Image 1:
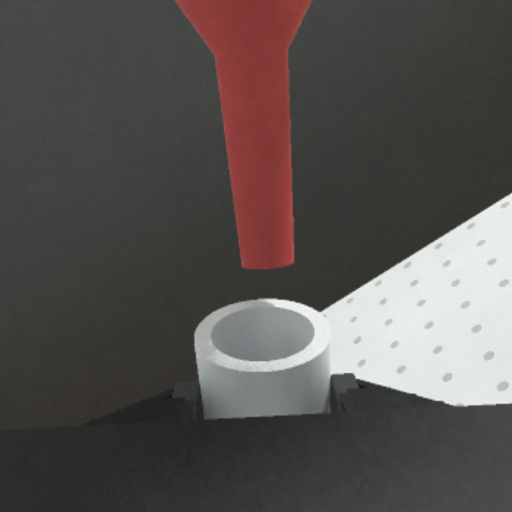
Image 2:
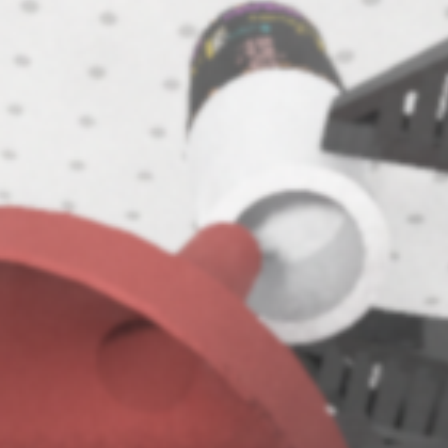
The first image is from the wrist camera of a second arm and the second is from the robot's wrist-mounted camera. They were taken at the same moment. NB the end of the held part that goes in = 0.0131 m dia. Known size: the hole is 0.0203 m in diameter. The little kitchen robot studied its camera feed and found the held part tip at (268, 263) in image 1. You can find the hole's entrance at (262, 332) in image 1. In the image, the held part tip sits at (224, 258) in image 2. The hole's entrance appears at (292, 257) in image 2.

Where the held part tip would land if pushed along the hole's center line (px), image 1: (269, 306)
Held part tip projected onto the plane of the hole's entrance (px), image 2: (223, 235)
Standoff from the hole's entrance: 10 mm
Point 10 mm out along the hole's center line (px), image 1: (260, 286)

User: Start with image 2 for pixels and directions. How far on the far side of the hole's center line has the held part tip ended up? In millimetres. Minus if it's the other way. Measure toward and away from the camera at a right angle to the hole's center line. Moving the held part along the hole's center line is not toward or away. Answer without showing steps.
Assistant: -5
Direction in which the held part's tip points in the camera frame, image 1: [0.08, 0.94, 0.33]
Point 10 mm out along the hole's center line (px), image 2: (297, 281)

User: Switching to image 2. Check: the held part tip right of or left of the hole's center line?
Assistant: Left

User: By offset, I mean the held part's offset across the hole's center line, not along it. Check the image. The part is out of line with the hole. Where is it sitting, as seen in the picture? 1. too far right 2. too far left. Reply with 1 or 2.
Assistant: 2

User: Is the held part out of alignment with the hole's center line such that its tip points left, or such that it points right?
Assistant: Right
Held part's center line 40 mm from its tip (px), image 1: (250, 41)
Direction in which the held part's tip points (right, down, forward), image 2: [0.38, -0.40, 0.83]
